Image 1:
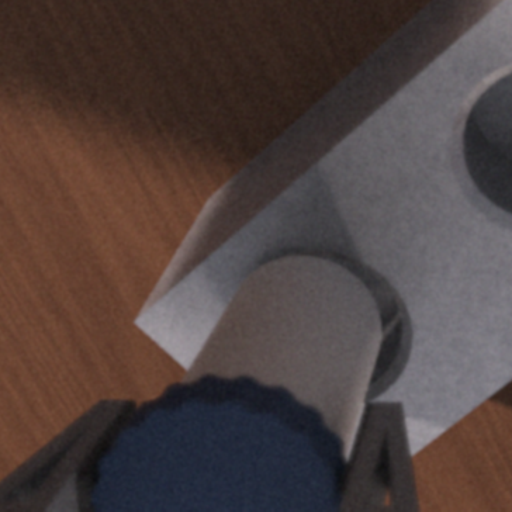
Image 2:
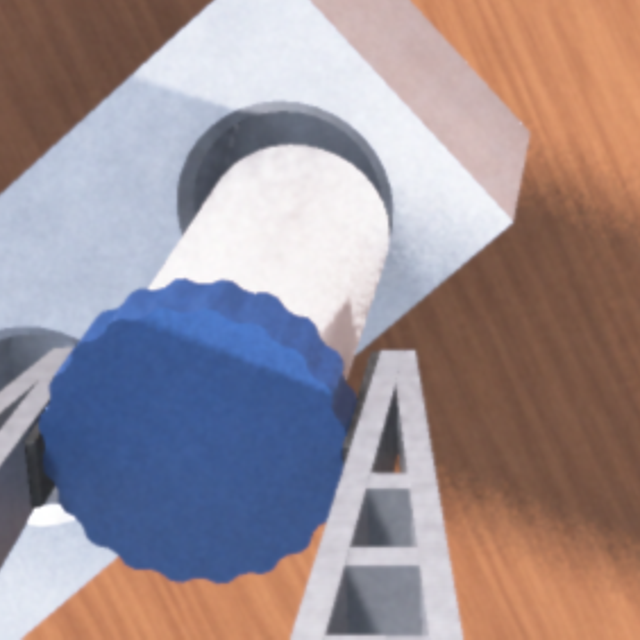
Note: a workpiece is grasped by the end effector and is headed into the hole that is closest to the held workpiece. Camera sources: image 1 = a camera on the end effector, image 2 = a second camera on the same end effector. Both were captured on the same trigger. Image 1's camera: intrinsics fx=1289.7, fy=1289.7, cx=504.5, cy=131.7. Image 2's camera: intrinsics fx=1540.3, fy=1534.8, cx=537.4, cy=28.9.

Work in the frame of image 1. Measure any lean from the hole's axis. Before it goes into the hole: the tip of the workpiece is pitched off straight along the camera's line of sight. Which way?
Away from the lens

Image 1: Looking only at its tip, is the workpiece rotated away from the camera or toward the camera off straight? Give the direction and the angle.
Away from the camera, 5°

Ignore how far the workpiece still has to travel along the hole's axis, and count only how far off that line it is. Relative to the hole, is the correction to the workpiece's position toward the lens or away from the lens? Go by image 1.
Away from the lens

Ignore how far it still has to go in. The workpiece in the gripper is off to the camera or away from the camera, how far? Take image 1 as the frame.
To the camera, 1.7 mm.

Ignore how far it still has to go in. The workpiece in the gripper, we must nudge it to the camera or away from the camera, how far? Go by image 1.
Away from the camera, 1.7 mm.

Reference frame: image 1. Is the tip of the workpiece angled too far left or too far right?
Too far right

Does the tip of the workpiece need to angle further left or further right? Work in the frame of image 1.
Further left

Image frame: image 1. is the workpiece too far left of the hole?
yes

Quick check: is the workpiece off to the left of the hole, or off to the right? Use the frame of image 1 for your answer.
It's off to the left.
